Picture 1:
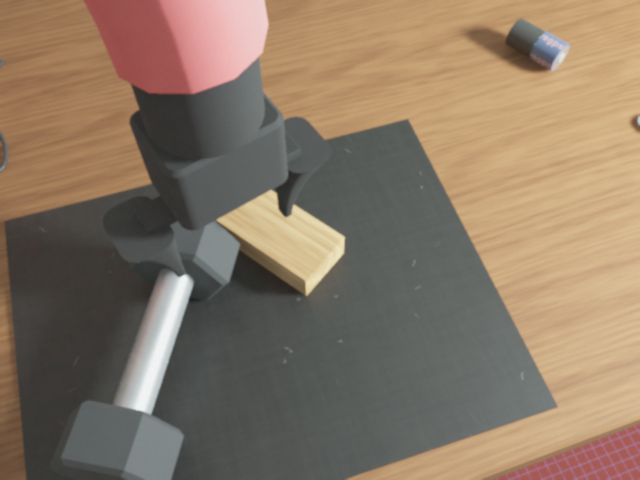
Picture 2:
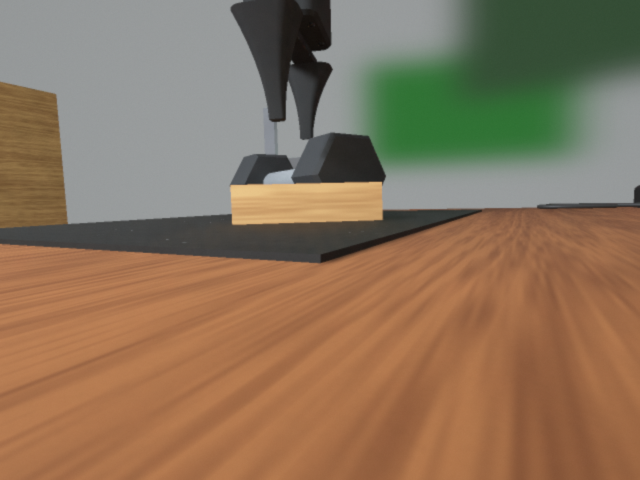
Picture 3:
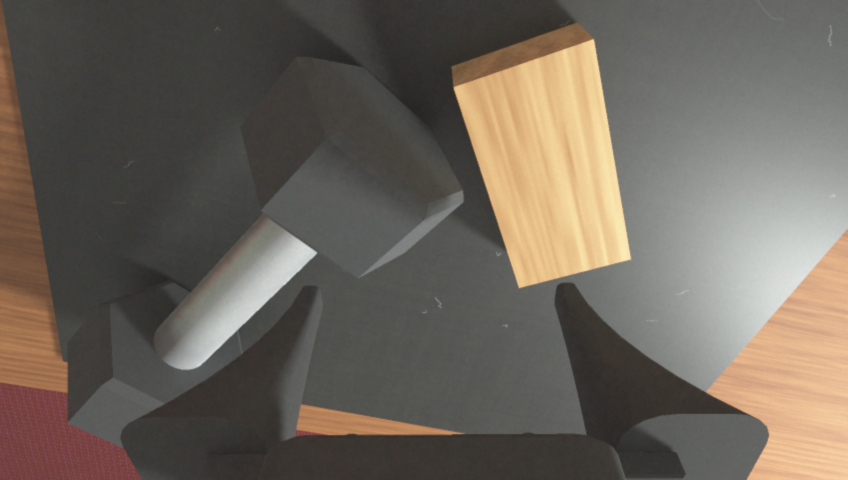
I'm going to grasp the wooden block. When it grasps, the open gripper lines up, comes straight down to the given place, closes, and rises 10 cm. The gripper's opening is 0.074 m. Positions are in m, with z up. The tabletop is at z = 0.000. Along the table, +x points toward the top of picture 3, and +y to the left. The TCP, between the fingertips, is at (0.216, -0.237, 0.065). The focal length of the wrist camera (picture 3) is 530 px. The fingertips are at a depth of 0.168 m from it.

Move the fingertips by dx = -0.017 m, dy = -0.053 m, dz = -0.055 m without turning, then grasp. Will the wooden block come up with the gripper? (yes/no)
yes

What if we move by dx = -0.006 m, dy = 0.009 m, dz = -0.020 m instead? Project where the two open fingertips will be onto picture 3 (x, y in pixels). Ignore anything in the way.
(307, 271) and (516, 268)

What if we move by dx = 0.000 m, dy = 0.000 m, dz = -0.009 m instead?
(326, 279) and (550, 276)

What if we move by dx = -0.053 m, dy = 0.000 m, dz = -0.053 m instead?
(354, 309) and (516, 308)

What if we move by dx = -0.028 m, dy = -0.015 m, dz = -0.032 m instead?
(381, 298) and (569, 296)
